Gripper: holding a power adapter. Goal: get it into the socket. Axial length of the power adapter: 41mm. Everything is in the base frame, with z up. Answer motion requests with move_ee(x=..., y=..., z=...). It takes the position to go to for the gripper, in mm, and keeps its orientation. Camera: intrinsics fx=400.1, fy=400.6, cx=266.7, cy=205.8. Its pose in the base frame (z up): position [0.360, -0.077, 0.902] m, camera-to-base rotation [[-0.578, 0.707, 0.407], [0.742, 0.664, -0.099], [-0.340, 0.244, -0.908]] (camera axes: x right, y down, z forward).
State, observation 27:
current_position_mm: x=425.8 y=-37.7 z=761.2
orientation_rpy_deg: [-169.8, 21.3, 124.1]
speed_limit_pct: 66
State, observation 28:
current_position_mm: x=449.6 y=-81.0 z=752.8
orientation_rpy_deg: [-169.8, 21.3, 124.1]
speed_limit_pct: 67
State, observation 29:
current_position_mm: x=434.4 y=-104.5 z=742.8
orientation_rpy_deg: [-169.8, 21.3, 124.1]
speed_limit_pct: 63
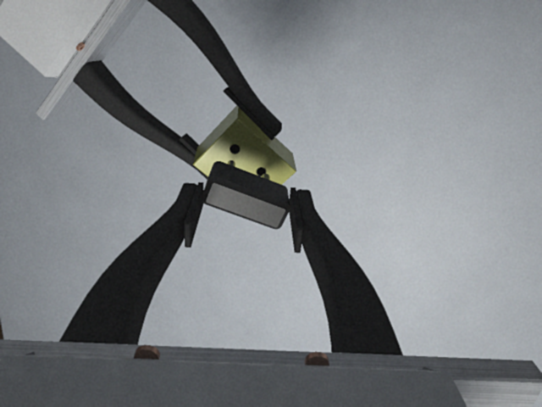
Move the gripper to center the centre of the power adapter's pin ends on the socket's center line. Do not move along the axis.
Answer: move_ee(x=432.9, y=-105.7, z=743.4)

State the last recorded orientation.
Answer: [-169.8, 21.3, 124.1]
